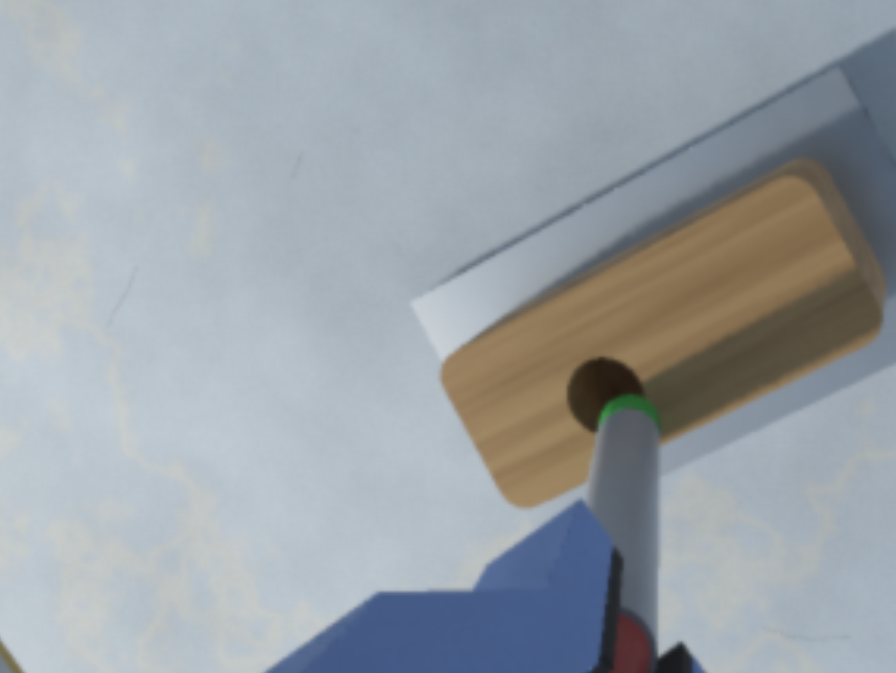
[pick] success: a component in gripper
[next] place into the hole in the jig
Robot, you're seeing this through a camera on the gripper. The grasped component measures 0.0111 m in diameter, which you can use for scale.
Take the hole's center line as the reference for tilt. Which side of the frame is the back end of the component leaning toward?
Right
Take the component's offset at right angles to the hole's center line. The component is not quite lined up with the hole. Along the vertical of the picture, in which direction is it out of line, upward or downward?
Downward
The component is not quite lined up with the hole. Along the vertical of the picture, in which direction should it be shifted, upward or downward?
Upward
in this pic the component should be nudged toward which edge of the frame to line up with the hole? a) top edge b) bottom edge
a
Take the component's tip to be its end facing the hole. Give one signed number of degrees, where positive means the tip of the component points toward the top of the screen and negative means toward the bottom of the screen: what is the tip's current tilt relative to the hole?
-4.8
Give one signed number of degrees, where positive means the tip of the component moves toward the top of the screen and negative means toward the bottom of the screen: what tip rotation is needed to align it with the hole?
4.8
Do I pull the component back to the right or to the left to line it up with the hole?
left
